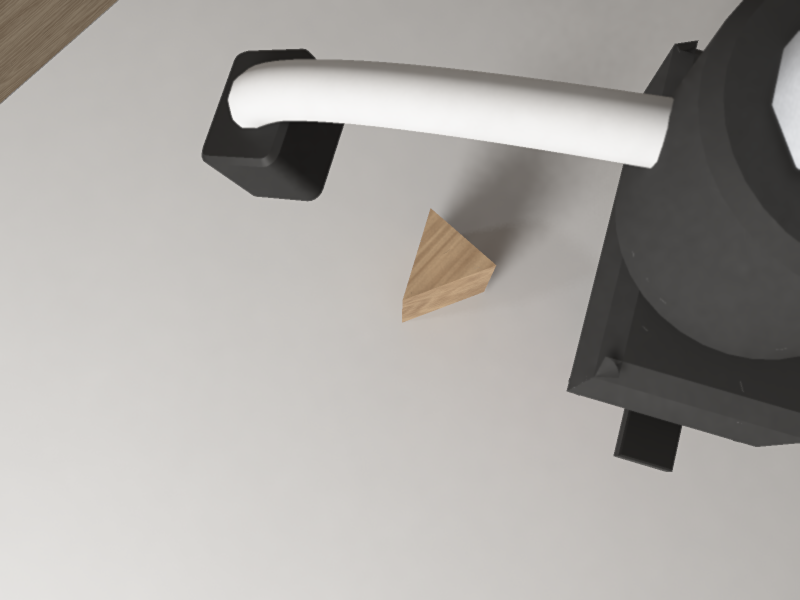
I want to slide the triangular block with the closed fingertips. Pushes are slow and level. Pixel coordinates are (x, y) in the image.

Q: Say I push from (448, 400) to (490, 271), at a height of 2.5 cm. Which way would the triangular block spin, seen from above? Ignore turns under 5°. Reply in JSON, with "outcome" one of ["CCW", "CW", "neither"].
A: {"outcome": "CCW"}
